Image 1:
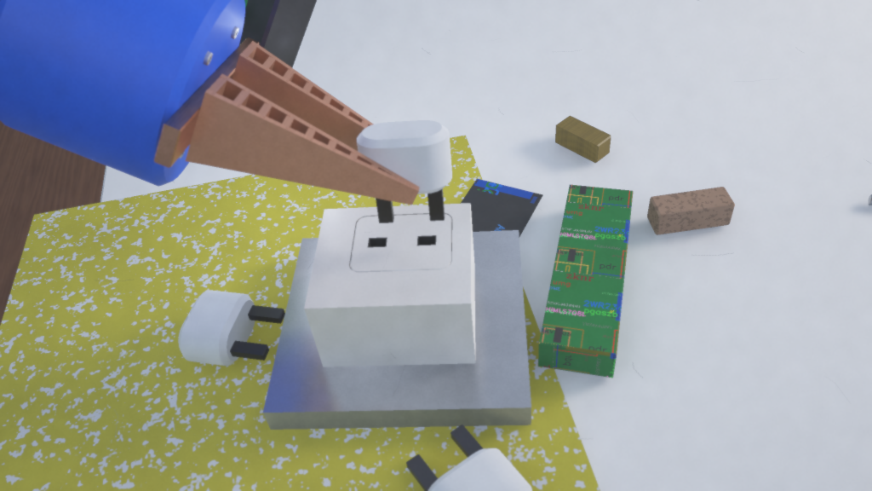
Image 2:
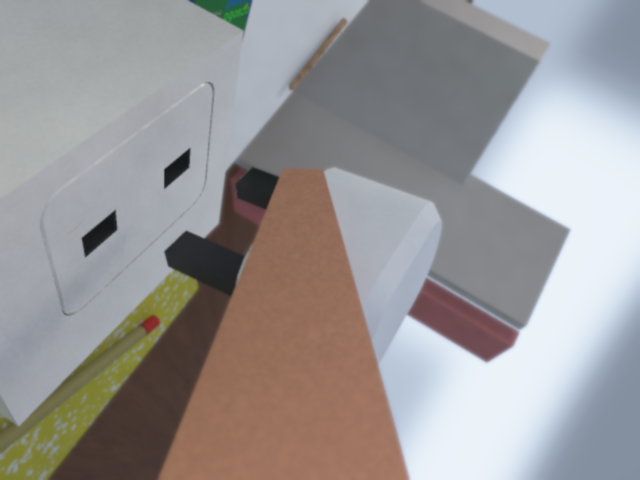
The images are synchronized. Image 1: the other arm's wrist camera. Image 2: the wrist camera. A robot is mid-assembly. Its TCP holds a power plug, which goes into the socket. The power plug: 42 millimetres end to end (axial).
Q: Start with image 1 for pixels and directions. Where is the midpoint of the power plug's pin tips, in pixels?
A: x=412, y=220
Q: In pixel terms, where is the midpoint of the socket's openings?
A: x=402, y=241
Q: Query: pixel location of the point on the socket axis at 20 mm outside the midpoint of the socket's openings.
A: x=396, y=207
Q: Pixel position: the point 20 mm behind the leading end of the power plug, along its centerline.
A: x=407, y=178
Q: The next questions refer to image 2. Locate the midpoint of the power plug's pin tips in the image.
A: x=211, y=212
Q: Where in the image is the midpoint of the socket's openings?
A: x=141, y=198
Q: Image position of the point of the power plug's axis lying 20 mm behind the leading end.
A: x=298, y=249
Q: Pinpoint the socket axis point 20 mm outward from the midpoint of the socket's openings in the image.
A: x=225, y=251
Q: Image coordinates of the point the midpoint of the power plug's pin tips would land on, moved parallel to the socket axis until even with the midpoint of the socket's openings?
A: x=160, y=181
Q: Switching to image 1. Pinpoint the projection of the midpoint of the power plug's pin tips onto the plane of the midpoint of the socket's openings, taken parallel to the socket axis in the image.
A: x=415, y=240
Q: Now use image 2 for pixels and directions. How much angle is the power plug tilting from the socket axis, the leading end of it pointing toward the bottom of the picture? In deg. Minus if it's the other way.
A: 7
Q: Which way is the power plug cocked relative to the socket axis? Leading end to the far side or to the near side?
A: Far side
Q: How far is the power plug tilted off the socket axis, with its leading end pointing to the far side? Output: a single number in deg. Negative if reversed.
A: 12
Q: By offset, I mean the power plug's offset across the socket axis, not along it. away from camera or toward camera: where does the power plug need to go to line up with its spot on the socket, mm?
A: toward camera, 3.1 mm
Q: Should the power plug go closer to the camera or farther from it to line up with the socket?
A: Closer
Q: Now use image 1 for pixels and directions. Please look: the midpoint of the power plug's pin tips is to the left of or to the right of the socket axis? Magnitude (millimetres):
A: 5.7 mm right
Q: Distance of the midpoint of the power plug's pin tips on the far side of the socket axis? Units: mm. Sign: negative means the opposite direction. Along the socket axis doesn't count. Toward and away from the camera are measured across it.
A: -0.8
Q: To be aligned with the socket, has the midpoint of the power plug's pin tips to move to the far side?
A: Yes
